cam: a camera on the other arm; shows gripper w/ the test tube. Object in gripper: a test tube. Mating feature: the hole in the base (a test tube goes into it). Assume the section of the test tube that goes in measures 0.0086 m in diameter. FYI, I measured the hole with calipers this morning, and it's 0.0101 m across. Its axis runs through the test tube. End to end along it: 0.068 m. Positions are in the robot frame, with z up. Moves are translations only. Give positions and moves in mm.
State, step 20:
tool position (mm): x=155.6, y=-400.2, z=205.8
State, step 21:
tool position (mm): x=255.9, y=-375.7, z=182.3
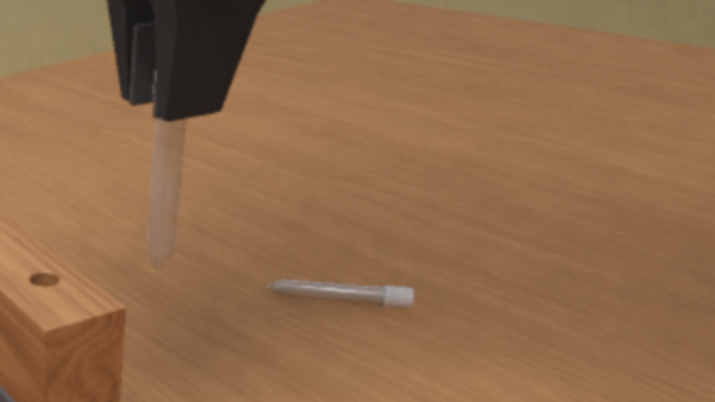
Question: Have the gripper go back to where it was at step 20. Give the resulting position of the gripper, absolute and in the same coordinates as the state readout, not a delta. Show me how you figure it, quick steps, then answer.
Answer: Now at x=255.9, y=-375.7, z=182.3
Move by x=-100.3, y=-24.5, z=23.5
x: 255.9 - 100.3 = 155.6
y: -375.7 - 24.5 = -400.2
z: 182.3 + 23.5 = 205.8
=> x=155.6, y=-400.2, z=205.8
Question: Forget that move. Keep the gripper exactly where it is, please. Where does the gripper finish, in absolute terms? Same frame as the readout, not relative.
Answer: x=255.9, y=-375.7, z=182.3
